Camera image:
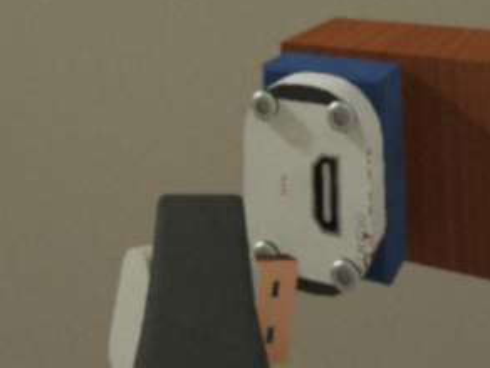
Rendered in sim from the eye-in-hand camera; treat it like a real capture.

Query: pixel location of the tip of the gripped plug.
(285, 304)
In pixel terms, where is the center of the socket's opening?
(325, 193)
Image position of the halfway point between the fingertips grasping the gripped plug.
(200, 306)
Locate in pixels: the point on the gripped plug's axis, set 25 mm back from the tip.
(150, 311)
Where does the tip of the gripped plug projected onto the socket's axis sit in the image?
(245, 281)
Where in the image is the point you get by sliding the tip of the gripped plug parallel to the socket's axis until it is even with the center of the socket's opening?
(357, 209)
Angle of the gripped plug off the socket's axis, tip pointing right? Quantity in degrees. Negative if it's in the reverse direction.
31
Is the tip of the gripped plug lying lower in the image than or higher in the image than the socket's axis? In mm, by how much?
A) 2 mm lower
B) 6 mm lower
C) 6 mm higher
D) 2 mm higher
A
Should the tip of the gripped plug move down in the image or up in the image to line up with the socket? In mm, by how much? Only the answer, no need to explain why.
Up, 2 mm
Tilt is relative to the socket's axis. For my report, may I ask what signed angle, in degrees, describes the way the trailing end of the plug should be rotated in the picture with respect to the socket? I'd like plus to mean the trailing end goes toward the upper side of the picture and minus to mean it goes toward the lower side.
-12°
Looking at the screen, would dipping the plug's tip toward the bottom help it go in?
No
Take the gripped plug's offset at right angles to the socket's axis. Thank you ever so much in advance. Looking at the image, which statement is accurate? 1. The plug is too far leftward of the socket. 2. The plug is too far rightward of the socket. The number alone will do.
2
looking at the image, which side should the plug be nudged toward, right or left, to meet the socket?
left
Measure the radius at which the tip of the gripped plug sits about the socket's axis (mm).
7 mm
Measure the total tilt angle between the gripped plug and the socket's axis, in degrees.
34°
